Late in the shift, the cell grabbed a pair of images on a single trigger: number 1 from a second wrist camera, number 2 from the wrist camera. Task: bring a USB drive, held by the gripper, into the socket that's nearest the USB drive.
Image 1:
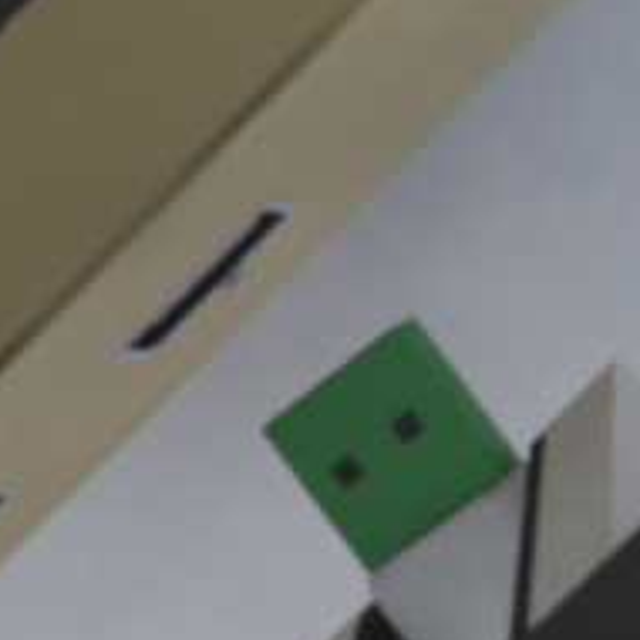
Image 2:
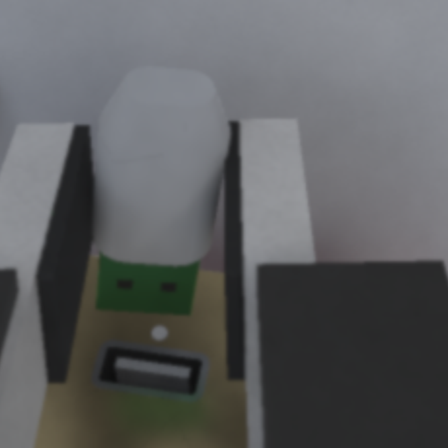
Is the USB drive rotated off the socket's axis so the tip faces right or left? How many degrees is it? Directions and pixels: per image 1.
right, 6°
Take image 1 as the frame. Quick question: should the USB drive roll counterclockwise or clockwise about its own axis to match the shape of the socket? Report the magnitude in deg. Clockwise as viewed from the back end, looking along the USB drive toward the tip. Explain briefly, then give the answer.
Across its tip, its midline runs from [271, 422] to [404, 319]
Matched to the socket, that would run from [265, 425] to [408, 317]
So it's rolled about 11° counterclockwise
Final answer: clockwise, 11°
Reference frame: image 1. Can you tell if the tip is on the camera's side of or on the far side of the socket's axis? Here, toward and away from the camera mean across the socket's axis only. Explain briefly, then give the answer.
Image 1: tip at [336, 371], socket at [207, 281]
Image 2: tip at [143, 299], socket at [150, 370]
Let g be the gap along the axis, d the offset away from image 1's camera, and s the offset to the right in image 1
s ≈ 2.1 mm
In image 1 it looks 9.9 mm out along the axis: 0.97 g + 0.24 d = 9.9
In image 2 it looks 8.7 mm out along the axis: 0.52 g + 0.73 d + 0.45 s = 8.7
Solving: g = 9.2 mm, d = 4.1 mm
Final answer: far side
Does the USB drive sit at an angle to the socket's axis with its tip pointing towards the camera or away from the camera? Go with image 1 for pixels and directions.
towards
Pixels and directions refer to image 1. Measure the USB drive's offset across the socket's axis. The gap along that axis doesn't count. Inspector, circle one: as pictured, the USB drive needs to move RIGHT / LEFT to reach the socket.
Left
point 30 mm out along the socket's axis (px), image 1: [527, 625]
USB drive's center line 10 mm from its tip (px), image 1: [427, 494]
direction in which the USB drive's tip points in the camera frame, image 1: [-0.59, -0.80, -0.04]
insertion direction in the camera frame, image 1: [-0.68, -0.73, 0.06]
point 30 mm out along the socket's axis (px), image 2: [132, 225]
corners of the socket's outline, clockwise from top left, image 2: [107, 345], [203, 359], [195, 396], [97, 381]
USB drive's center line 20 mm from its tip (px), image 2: [156, 191]
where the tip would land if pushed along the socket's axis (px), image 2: [148, 340]
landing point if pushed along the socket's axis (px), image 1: [241, 269]
